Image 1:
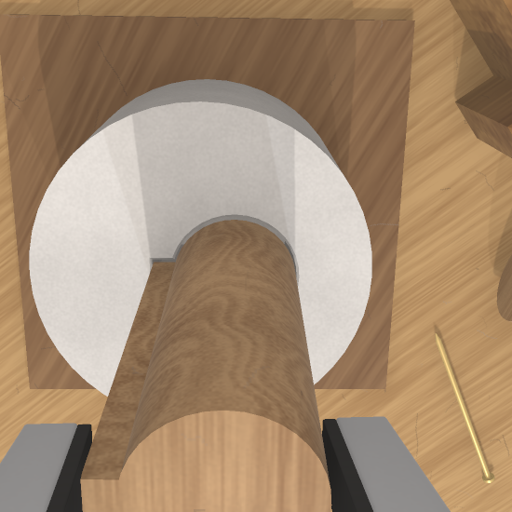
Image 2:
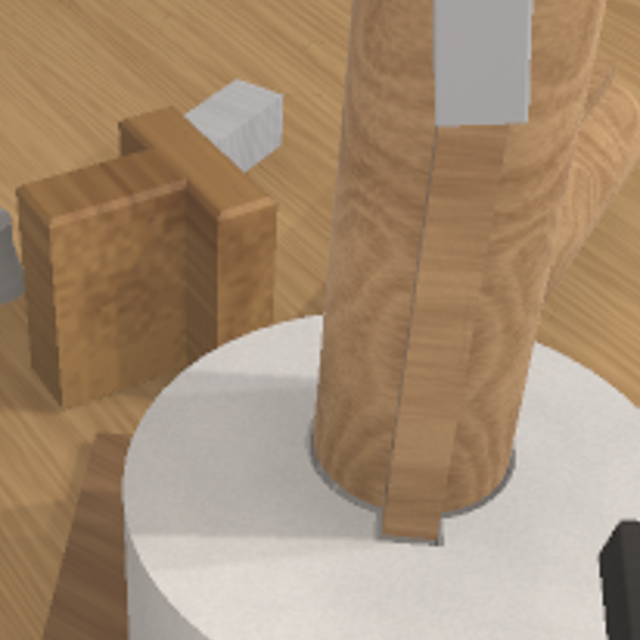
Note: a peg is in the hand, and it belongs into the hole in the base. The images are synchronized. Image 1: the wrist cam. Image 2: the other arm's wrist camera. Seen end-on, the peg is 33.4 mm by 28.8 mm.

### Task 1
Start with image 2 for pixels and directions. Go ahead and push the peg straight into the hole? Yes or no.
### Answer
Yes. It's lined up and straight, so push it straight in.
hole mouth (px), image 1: (234, 276)
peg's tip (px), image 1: (234, 277)
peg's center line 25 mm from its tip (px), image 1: (232, 323)
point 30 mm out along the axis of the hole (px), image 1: (234, 330)
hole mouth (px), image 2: (410, 445)
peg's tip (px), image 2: (410, 442)
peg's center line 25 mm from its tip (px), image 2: (431, 308)
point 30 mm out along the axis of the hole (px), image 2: (431, 279)
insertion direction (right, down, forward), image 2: [-0.01, 0.77, 0.64]
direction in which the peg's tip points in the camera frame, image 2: [-0.02, 0.76, 0.65]
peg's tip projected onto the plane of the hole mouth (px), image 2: (410, 445)
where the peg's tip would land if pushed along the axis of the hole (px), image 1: (234, 276)
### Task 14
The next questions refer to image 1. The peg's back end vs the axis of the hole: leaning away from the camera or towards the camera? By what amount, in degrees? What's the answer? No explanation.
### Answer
0.9° away
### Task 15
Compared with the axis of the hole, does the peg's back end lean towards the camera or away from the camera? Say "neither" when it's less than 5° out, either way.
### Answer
neither
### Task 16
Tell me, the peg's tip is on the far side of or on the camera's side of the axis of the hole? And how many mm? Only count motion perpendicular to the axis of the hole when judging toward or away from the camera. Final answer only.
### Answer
0.0 mm
